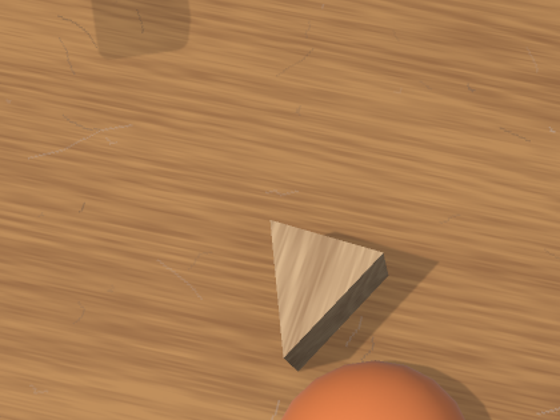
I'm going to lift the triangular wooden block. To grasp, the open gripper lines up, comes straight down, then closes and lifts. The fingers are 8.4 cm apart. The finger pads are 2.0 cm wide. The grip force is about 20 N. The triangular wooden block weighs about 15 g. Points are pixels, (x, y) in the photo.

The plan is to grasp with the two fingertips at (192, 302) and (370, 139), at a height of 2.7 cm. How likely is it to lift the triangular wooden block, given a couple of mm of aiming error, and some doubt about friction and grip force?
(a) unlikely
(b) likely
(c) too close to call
c
